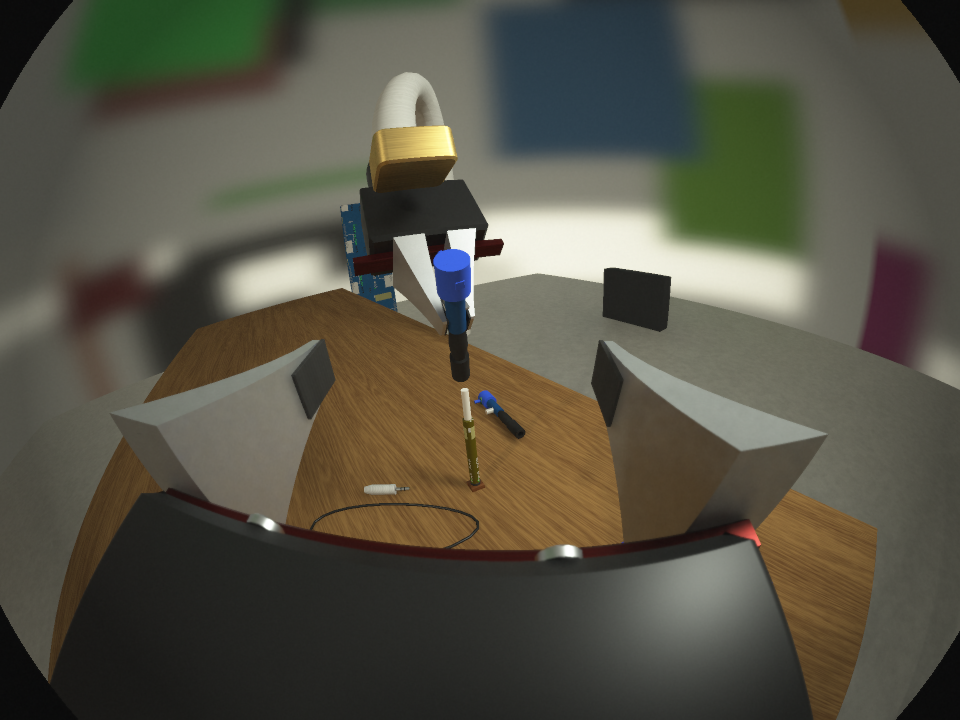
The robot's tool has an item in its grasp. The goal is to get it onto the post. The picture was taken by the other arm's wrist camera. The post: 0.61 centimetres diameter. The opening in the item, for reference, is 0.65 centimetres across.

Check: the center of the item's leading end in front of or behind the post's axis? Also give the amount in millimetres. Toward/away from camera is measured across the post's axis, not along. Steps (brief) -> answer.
Lower end at (460, 374), post at (464, 389)
Gap along the axis ≈ 24.4 mm
Pushed straight on, it lands at (464, 405)
Its miss has a component of 15.3 px toward the viewer
Scale that way ≈ 0.65 px/mm
Offset = 15.3 / 0.65 = 23.5 mm
Final answer: 23.5 mm in front
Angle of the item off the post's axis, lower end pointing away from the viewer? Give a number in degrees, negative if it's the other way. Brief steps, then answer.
If it were straight, the item would be seen about 65° from end-on
It's seen about 33° from end-on
Its rear end leans 65 - 33 = 32° toward the viewer, so its lower end points away from the viewer
Final answer: +32
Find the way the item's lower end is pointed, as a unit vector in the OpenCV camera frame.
[-0.02, 0.59, 0.81]
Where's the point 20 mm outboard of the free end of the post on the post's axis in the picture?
(462, 366)
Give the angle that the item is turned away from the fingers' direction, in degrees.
79
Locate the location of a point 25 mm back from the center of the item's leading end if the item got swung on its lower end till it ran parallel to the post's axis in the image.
(457, 340)
